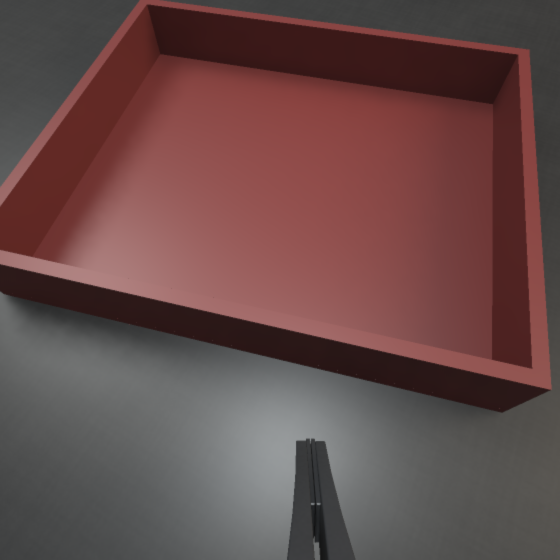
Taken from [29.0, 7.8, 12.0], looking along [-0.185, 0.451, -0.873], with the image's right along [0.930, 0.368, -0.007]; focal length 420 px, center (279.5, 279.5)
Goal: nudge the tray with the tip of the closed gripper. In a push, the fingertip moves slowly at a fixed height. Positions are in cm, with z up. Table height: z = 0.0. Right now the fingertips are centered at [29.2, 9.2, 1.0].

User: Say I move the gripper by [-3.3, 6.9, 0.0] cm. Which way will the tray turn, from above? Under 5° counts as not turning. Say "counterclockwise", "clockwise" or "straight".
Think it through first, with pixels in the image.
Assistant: The push goes from [309, 454] to [286, 206].
In the image, it goes mostly up.
The center of mass is at [285, 174]. Projected to the push's height, it's at [285, 168].
The push's line passes through the center of mass.
Pushing up, through the center of mass, slides it with almost no turn.
Answer: straight

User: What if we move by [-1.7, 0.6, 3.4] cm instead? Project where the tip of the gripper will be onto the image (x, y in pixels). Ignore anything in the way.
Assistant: [246, 366]
